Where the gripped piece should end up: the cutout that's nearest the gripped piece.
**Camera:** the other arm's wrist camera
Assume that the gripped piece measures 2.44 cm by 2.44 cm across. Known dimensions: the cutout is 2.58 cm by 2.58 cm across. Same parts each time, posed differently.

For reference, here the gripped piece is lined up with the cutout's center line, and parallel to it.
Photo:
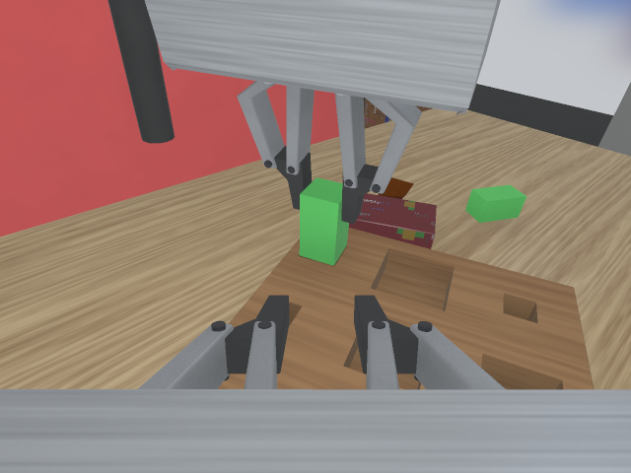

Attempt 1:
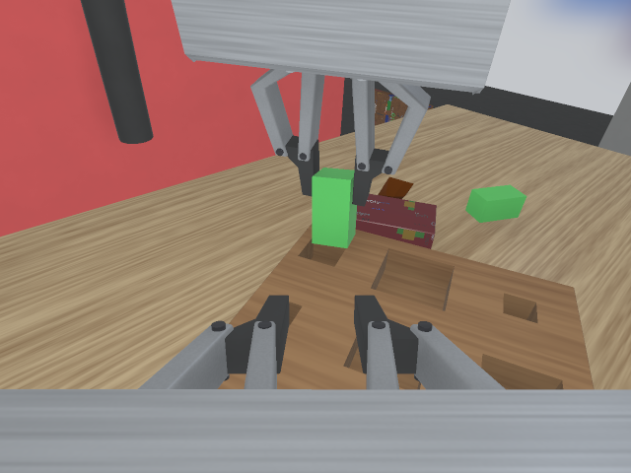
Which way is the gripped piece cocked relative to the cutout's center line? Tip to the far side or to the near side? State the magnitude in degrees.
Near side, 11°
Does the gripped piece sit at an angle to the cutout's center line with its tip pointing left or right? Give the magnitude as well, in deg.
Right, 2°
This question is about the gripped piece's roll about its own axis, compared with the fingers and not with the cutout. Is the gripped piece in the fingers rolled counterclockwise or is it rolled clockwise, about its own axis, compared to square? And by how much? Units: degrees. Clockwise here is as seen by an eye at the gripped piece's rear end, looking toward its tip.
0°
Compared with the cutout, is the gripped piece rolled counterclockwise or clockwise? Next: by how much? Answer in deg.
Counterclockwise, 6°
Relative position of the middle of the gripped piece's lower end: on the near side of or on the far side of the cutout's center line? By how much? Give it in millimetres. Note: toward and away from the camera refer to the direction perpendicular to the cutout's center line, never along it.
Far side, 10 mm
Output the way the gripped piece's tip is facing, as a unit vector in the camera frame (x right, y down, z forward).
[-0.02, 0.91, 0.42]
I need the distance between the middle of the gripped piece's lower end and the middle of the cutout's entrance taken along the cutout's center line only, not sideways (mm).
3 mm

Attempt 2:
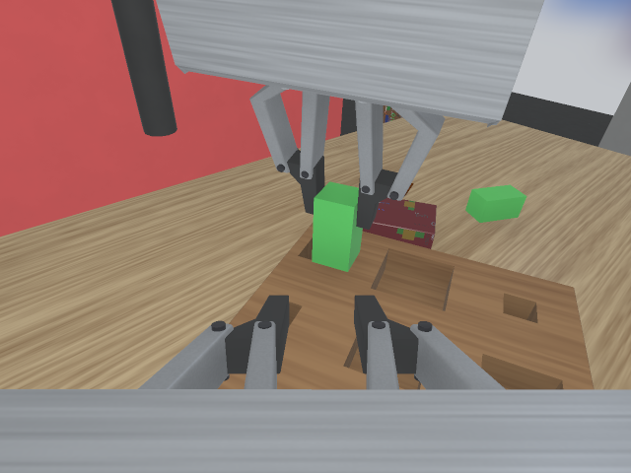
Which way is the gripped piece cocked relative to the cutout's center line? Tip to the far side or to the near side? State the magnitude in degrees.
Near side, 2°
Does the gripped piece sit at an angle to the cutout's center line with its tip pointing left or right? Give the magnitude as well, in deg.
0°
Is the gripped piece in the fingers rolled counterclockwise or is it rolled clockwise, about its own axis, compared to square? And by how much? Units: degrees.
0°
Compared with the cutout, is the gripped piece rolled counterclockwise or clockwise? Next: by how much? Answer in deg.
0°
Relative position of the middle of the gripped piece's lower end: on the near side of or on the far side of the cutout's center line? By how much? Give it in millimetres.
Near side, 7 mm
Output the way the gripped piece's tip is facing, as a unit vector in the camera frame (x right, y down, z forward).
[-0.04, 0.83, 0.56]
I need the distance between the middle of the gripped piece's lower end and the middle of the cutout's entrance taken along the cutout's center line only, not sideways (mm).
1 mm

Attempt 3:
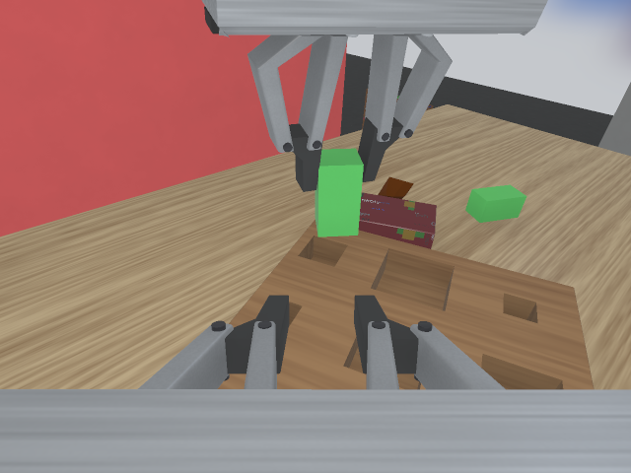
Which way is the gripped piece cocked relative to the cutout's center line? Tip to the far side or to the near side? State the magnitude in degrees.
Near side, 1°
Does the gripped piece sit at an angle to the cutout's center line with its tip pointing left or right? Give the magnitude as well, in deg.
Right, 2°
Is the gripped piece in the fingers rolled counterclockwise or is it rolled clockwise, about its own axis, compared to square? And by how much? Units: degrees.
Clockwise, 18°
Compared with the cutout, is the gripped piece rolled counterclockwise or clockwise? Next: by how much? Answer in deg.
Counterclockwise, 28°
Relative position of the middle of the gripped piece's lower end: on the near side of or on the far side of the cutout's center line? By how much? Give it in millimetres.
Near side, 2 mm
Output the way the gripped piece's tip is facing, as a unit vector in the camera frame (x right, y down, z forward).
[-0.01, 0.82, 0.57]
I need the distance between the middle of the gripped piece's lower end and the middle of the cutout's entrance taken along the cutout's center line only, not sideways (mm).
22 mm
